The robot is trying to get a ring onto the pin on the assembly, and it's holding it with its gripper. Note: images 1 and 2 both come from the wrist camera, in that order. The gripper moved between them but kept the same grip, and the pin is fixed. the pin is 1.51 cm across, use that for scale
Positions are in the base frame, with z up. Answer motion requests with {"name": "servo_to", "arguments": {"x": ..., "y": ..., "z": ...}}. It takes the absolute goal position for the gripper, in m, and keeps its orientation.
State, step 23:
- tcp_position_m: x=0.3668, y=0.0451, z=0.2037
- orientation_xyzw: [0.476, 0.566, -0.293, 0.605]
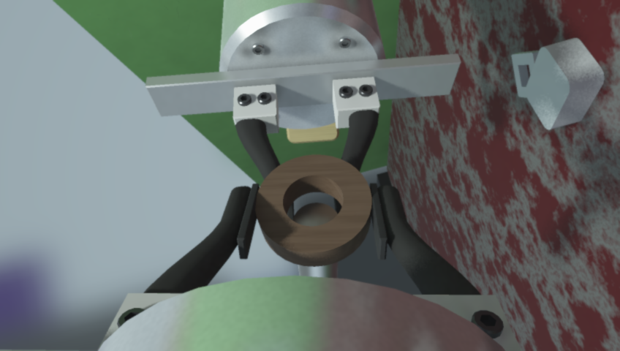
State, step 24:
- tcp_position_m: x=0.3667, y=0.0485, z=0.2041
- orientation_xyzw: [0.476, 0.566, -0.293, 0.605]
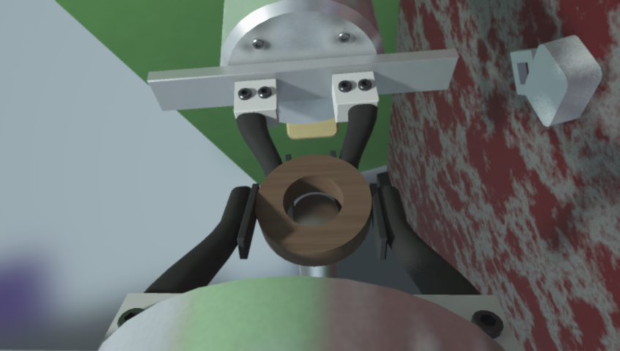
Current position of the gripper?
x=0.3667, y=0.0485, z=0.2041

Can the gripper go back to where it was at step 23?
{"name": "servo_to", "arguments": {"x": 0.3668, "y": 0.0451, "z": 0.2037}}
